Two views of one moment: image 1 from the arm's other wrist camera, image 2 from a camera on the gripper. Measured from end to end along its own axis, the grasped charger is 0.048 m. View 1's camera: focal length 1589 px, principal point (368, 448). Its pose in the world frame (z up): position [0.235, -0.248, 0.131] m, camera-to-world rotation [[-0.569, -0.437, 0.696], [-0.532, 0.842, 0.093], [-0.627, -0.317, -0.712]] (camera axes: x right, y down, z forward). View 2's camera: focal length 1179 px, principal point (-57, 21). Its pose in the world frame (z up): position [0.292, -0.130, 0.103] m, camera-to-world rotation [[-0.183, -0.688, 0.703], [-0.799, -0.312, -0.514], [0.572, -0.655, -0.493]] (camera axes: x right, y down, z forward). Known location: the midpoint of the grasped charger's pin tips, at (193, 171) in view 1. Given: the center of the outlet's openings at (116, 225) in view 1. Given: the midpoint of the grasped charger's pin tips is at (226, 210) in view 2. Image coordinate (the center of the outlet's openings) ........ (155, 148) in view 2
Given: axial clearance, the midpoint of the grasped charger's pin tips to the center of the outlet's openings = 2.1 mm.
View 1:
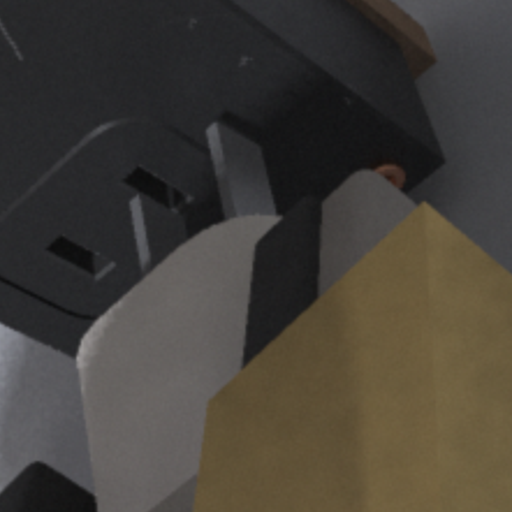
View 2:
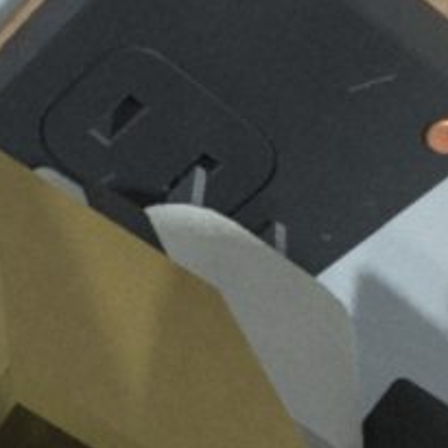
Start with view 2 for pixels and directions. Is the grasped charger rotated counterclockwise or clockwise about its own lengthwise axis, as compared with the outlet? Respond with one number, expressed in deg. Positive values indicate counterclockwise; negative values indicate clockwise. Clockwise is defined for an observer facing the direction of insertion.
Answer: 4
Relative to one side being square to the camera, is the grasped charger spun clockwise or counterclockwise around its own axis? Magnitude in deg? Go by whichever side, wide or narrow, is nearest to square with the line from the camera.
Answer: Clockwise, 33°
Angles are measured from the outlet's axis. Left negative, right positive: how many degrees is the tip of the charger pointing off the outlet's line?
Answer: 2°
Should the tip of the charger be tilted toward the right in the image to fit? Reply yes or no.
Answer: no
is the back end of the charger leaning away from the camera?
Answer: no
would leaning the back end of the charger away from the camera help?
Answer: yes
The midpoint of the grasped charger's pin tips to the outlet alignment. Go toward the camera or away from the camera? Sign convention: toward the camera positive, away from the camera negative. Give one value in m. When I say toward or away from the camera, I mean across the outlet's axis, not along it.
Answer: 0.0073
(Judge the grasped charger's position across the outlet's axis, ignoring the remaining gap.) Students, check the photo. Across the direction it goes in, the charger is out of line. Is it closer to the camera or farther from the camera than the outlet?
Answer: Farther
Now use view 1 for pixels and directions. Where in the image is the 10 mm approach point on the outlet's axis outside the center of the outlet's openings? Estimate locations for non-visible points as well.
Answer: (131, 290)
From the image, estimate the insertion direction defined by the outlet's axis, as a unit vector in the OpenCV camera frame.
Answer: [-0.25, -0.79, 0.57]
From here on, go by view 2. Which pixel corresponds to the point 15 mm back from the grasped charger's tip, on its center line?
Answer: (219, 280)
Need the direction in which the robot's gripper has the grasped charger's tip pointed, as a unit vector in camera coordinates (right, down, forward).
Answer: [0.26, -0.42, 0.87]
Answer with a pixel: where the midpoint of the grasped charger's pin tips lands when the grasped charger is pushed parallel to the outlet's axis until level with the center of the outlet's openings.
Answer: (226, 200)
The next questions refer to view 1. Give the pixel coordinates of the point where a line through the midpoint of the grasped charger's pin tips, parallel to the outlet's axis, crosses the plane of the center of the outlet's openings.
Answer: (190, 158)
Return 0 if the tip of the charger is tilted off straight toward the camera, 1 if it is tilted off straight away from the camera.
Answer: 0
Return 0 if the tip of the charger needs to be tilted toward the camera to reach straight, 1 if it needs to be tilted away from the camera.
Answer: 1
